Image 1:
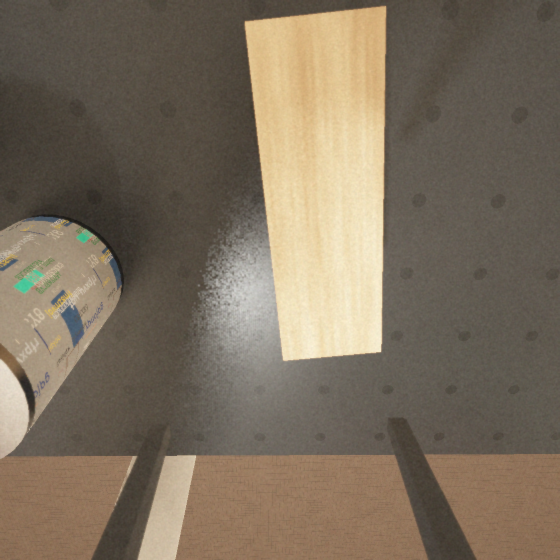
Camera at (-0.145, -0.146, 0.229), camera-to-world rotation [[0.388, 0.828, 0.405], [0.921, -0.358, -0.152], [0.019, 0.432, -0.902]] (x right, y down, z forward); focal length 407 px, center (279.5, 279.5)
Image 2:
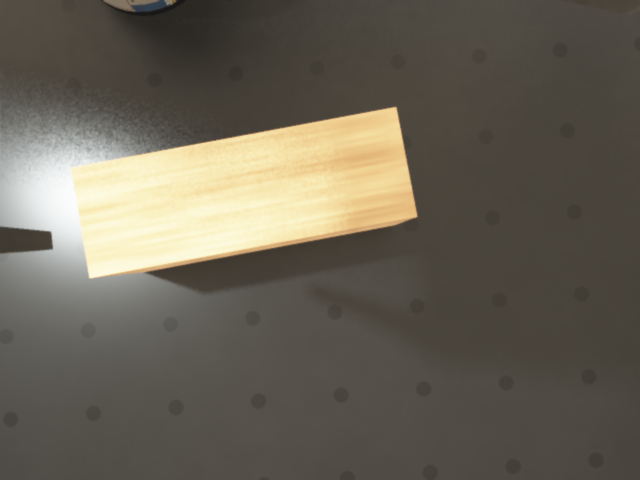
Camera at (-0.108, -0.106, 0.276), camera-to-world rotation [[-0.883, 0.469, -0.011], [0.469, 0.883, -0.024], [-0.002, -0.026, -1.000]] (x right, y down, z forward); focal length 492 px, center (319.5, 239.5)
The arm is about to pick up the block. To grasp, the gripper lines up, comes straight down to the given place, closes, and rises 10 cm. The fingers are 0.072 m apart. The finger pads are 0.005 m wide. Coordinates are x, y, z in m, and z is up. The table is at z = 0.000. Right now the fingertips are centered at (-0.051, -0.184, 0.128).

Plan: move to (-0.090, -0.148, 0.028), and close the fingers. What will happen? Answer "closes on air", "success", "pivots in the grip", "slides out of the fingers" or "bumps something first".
success
